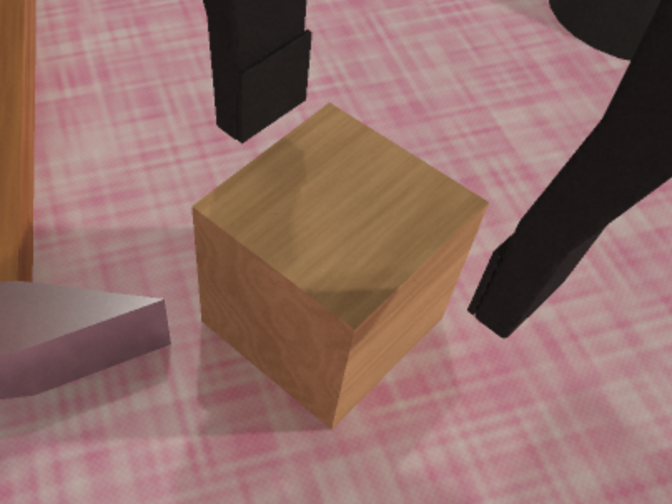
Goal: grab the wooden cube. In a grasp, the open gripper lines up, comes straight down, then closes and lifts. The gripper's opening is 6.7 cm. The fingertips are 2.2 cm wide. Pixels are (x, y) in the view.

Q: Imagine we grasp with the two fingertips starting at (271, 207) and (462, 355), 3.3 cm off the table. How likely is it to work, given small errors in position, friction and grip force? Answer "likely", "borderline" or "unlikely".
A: unlikely
